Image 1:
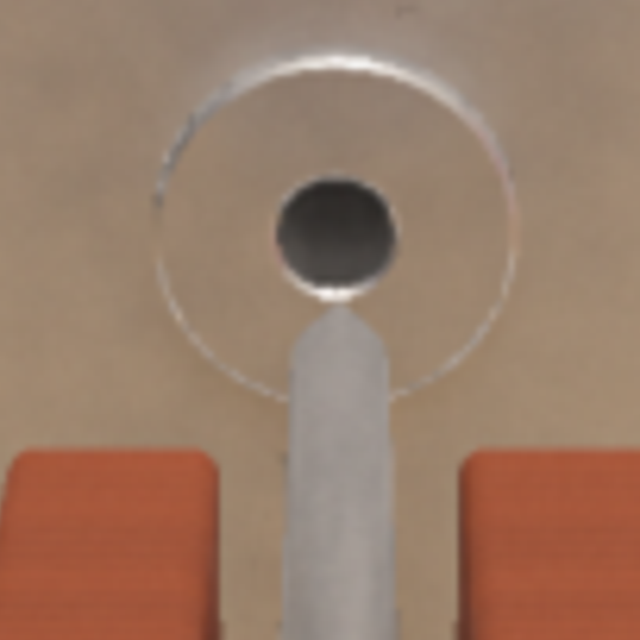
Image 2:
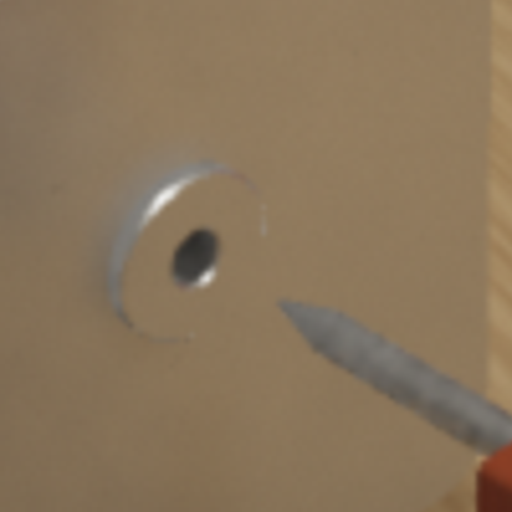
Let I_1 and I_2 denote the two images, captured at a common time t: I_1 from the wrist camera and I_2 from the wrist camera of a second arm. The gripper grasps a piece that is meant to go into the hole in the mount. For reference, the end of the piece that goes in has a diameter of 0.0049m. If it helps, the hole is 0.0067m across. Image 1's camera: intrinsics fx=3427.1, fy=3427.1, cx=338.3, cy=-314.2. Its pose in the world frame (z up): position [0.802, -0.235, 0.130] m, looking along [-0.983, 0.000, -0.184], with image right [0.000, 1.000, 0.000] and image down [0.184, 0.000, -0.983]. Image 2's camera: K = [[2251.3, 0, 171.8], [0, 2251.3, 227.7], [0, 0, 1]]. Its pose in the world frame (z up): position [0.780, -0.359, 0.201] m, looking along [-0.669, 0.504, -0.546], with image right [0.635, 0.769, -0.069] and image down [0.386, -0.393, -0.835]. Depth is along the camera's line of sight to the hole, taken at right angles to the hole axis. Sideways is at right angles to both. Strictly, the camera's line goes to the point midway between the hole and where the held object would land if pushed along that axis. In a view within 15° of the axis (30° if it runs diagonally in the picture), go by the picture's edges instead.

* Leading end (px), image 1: [339, 309]
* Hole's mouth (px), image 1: [335, 236]
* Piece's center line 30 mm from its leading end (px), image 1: [339, 560]
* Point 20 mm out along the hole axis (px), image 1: [335, 372]
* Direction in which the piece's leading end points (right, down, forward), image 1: [0.00, -0.18, 0.98]
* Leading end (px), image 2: [280, 302]
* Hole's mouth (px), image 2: [196, 258]
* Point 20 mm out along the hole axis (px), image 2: [322, 335]
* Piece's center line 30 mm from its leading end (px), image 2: [489, 430]
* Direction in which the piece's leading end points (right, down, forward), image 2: [-0.63, -0.39, 0.67]
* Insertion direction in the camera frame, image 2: [-0.64, -0.39, 0.67]
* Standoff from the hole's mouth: 13 mm
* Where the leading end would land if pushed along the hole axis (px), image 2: [197, 252]
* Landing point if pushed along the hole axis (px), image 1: [339, 223]

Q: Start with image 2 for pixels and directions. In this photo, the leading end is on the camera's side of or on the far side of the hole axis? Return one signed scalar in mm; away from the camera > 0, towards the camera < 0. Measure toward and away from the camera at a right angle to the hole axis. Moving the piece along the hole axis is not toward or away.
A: 0
